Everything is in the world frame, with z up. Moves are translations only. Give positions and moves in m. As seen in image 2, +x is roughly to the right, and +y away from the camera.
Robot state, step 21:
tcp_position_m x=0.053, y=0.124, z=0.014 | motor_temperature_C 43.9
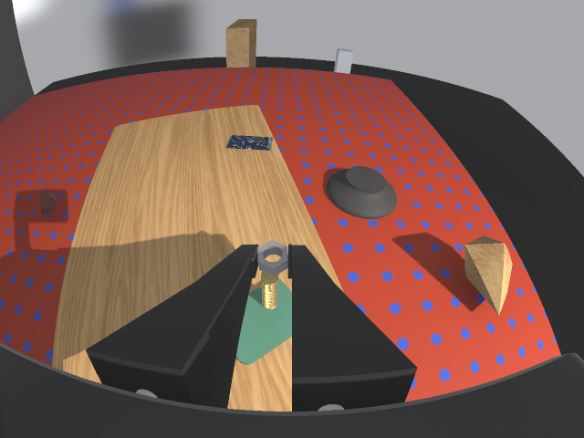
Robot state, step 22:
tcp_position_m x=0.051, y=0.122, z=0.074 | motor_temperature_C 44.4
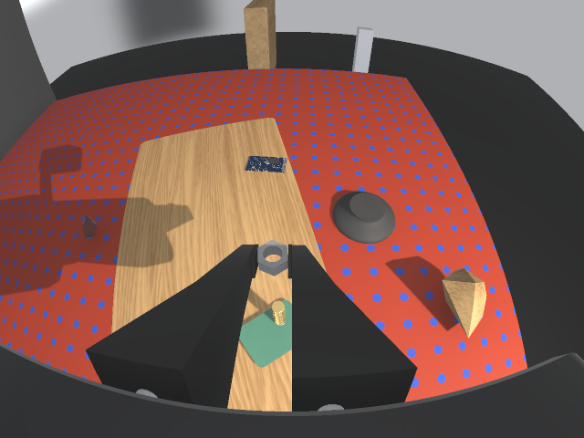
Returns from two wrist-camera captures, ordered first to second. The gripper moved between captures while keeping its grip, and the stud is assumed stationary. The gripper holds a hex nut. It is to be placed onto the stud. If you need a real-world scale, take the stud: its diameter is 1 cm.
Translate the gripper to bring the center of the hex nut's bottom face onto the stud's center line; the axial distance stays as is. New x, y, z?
x=0.051, y=0.119, z=0.074

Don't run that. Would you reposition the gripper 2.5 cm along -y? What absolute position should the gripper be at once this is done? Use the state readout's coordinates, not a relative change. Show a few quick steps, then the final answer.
Now at x=0.051, y=0.122, z=0.074
Move by x=0.000, y=-0.025, z=0.000
x: 0.051 + 0.000 = 0.051
y: 0.122 - 0.025 = 0.097
z: 0.074 + 0.000 = 0.074
Final answer: x=0.051, y=0.097, z=0.074

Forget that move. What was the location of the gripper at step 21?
x=0.053, y=0.124, z=0.014
